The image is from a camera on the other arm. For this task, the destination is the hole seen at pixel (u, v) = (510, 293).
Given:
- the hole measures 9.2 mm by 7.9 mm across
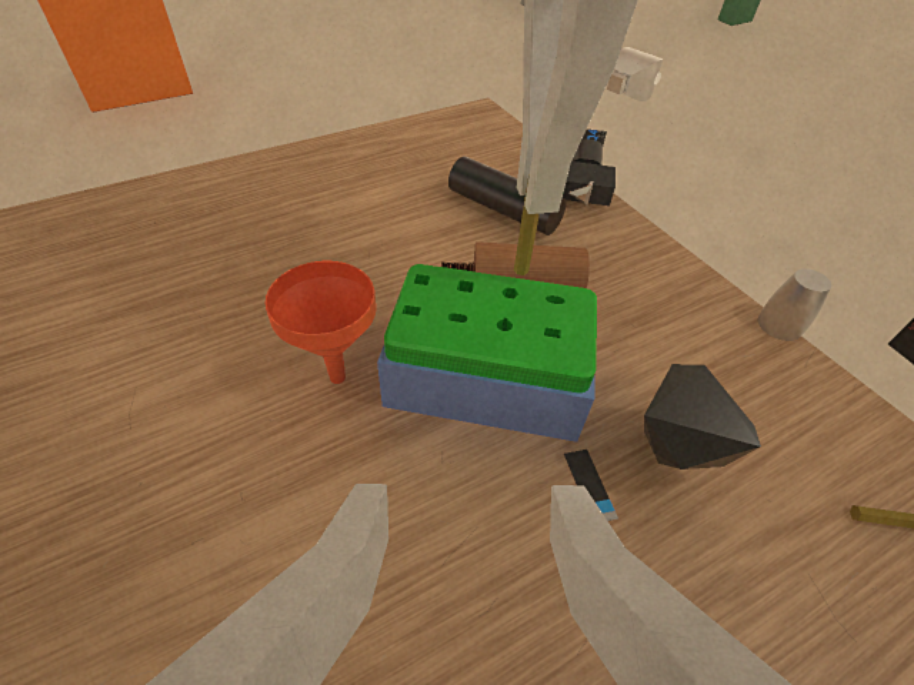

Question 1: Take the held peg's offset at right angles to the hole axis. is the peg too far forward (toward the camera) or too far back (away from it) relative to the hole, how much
too far back, 10 mm

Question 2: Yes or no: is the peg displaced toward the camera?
No

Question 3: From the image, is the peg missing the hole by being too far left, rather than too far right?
No

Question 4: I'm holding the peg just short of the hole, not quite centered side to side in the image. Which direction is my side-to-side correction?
Leftward.

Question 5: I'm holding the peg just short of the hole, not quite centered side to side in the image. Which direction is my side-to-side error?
Rightward.
